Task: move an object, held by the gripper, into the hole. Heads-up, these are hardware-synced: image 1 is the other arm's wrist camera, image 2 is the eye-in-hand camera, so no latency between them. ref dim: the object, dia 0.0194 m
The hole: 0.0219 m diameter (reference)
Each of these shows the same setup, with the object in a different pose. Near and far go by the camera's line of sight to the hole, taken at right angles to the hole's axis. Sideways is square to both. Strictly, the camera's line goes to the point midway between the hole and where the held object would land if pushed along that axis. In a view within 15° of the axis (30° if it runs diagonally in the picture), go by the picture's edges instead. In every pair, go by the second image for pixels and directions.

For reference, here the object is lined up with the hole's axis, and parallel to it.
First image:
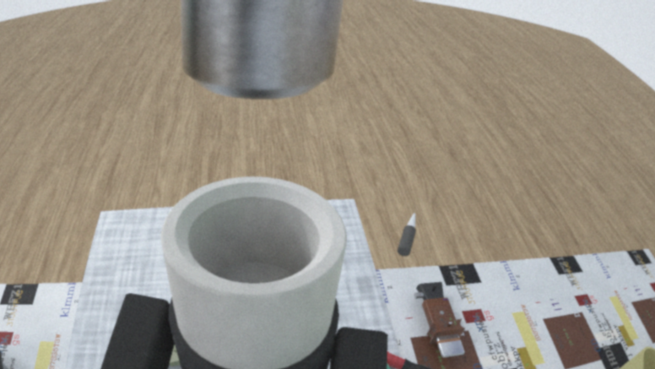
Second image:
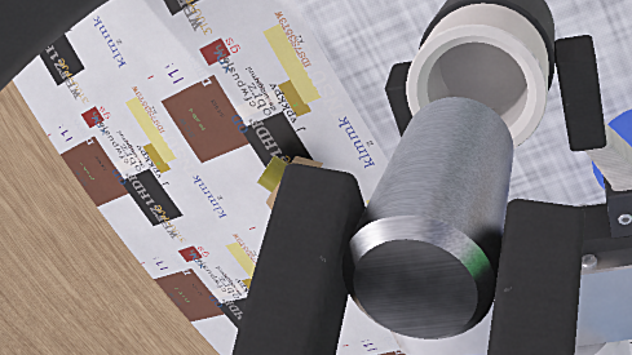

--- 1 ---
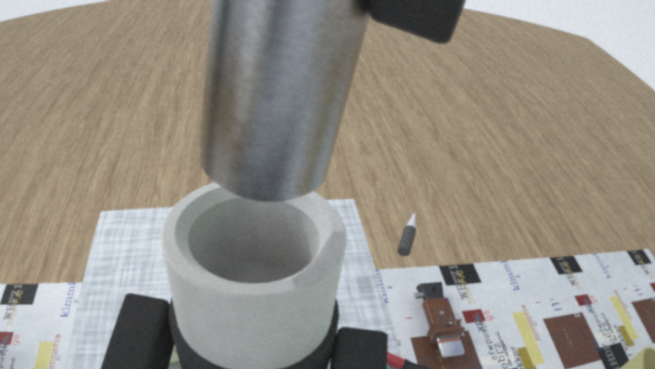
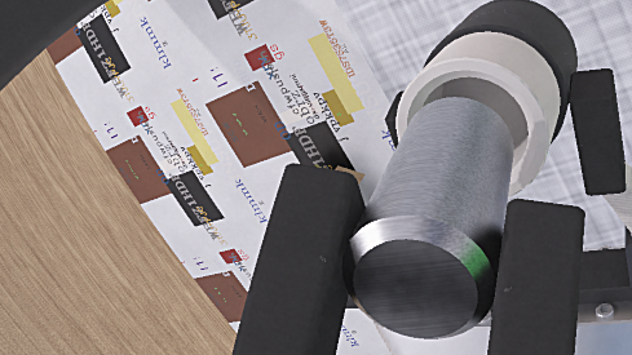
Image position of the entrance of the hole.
(470, 134)

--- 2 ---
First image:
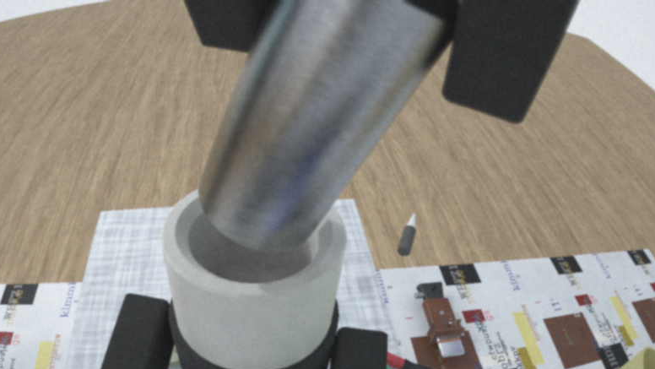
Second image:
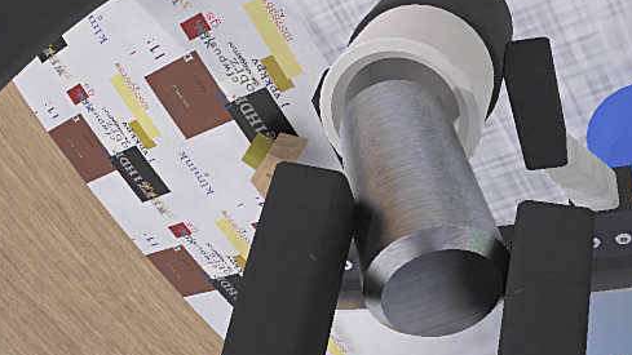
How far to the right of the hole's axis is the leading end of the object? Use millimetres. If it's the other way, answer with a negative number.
-0.2
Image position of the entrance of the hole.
(398, 118)
